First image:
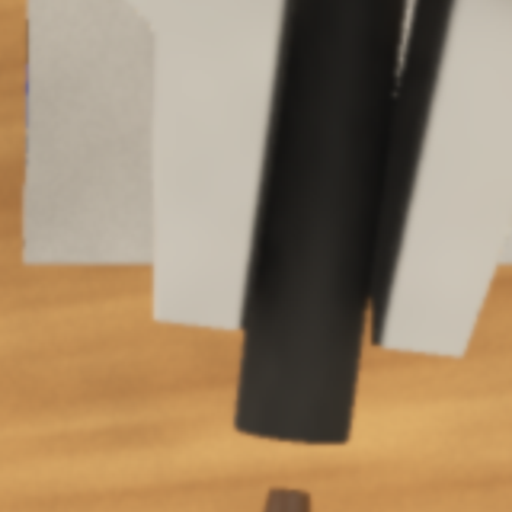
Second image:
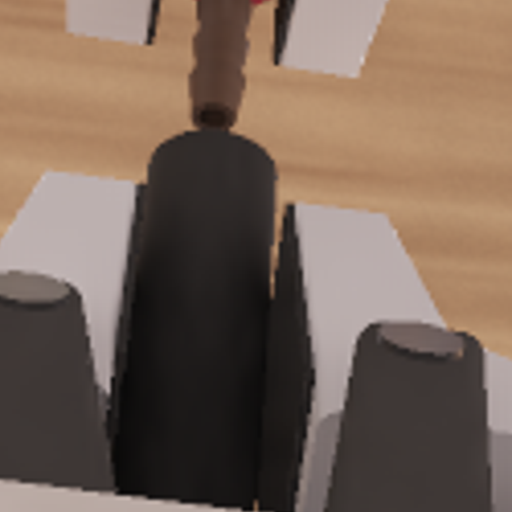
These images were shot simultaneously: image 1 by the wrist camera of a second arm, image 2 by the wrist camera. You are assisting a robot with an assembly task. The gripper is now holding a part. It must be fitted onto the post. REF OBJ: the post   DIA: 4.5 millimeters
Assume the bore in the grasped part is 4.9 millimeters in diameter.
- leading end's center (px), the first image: (291, 436)
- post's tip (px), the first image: (290, 490)
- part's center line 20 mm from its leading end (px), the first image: (322, 185)
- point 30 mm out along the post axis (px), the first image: (336, 112)
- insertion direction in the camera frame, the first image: [-0.12, 0.98, 0.17]
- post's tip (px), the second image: (213, 118)
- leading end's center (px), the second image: (212, 171)
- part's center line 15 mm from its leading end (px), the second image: (197, 330)
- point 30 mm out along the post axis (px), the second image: (178, 461)
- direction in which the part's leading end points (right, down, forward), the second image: [0.09, -0.73, 0.67]
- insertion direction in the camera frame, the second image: [0.10, -0.77, 0.63]
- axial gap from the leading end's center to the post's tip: 4.4 mm
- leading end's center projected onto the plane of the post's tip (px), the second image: (217, 127)
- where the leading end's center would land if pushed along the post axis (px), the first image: (284, 489)

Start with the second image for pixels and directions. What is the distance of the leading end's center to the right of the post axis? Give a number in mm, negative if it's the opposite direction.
0.3

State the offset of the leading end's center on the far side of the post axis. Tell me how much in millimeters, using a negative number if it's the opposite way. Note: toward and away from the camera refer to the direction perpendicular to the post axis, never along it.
1.0
